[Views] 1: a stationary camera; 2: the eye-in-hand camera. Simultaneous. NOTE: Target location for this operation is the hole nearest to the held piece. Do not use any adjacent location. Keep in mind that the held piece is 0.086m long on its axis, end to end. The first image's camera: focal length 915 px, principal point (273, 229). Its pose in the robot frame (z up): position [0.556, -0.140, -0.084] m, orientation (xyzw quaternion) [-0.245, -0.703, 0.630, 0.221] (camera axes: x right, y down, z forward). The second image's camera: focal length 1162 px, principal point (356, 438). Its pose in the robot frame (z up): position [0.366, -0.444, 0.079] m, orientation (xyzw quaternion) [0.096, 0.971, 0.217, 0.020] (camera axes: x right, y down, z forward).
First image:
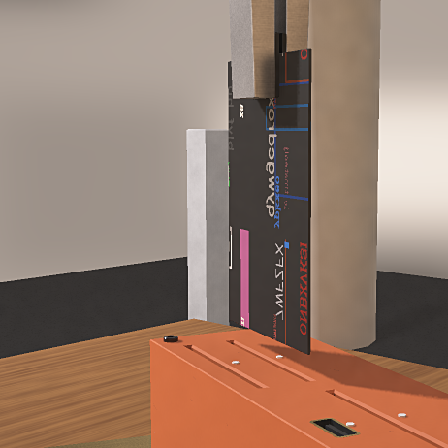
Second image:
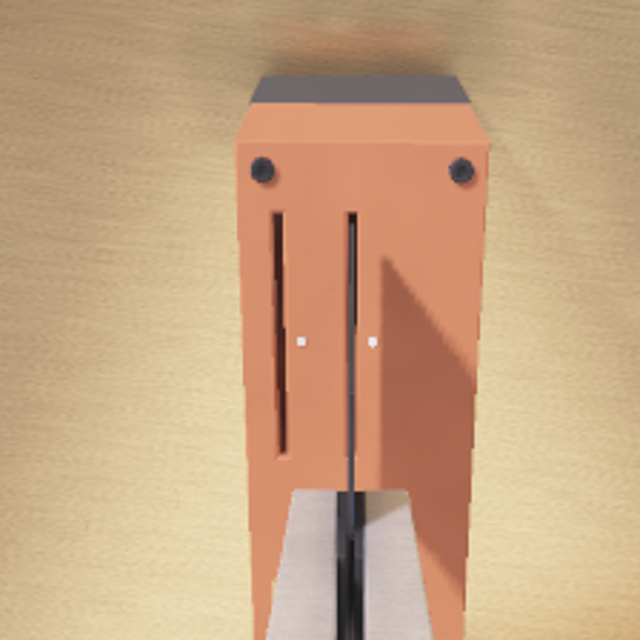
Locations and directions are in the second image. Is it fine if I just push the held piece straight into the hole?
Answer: Yes. It's lined up and straight, so push it straight in.
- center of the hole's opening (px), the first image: (267, 359)
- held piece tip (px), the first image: (266, 336)
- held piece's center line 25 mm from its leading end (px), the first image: (266, 256)
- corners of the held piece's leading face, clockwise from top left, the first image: (231, 320), (233, 320), (308, 353), (305, 354)
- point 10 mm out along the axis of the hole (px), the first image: (267, 327)
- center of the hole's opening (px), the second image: (352, 341)
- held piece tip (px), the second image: (352, 351)
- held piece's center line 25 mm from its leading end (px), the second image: (351, 399)
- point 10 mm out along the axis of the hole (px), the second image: (352, 358)
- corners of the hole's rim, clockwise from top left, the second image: (347, 216), (357, 216), (355, 455), (347, 455)
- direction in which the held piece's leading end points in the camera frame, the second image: [0.00, -0.42, 0.91]
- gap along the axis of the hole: 7.2 mm
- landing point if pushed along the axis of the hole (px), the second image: (352, 339)
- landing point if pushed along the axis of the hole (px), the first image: (266, 358)
